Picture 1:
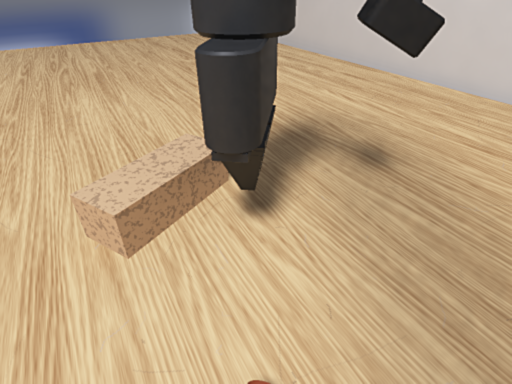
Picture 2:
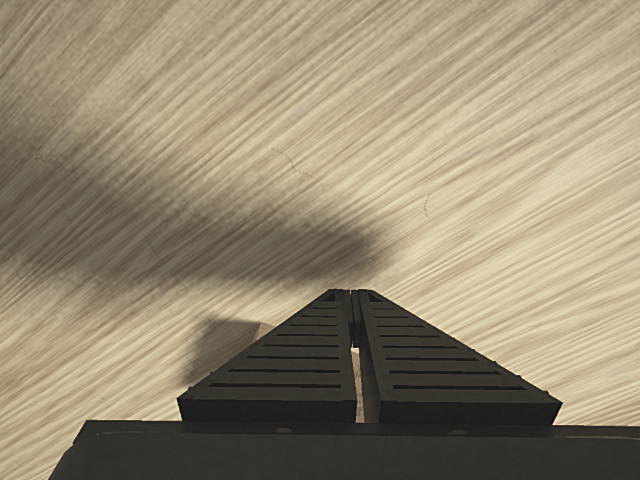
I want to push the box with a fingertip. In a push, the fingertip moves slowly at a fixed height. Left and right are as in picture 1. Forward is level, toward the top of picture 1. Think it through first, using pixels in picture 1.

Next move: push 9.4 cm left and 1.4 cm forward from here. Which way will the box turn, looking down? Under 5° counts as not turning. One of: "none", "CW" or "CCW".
Center of mass: (161, 186)
Path: (249, 185) to (137, 177)
Looking along the push, its line passes 1.0 cm right of the center of mass.
Pushing on the right turns it counterclockwise.
Answer: CCW
